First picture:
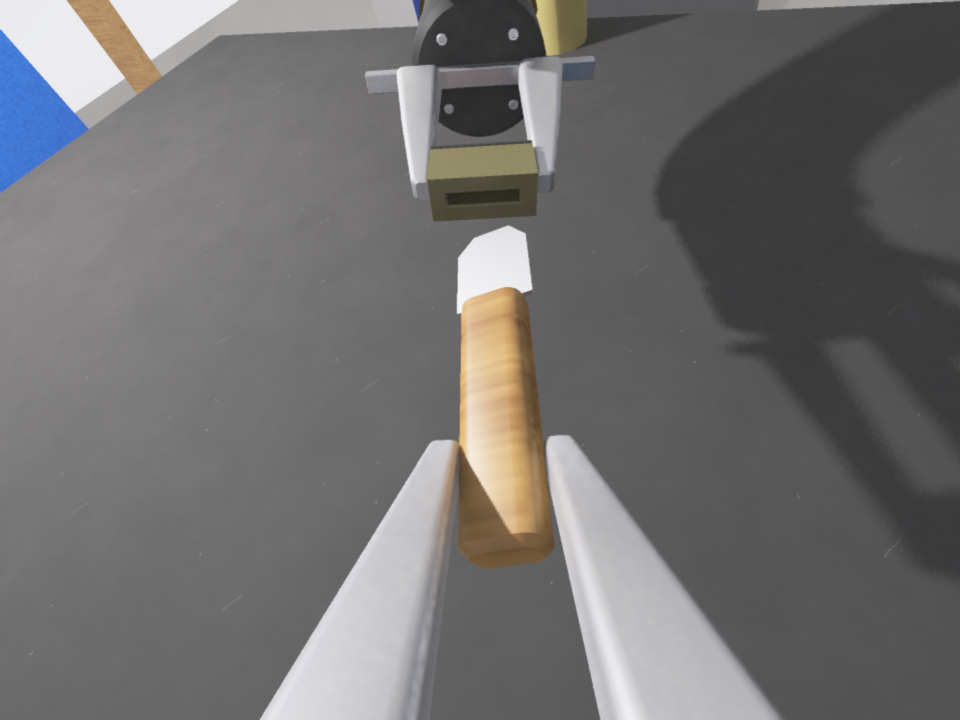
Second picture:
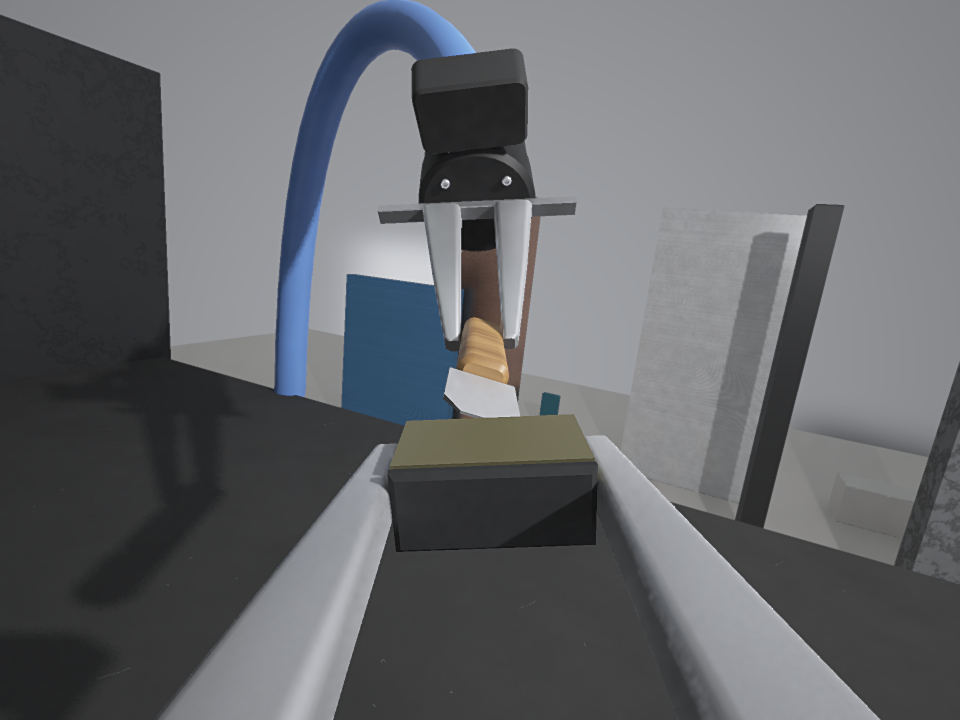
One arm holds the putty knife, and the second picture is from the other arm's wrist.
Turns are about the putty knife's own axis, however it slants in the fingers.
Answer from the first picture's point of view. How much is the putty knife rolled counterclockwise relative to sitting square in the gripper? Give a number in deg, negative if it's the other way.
20
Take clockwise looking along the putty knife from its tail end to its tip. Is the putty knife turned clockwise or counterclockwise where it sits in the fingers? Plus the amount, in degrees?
20° counterclockwise
